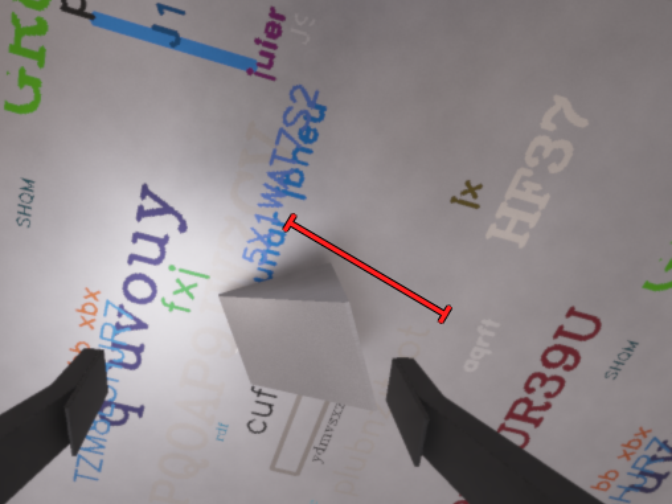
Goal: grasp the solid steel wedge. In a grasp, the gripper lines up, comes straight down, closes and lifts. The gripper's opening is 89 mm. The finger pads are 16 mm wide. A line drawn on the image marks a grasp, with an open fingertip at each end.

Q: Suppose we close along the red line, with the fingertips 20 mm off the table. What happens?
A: The fingers miss it, and close on air.
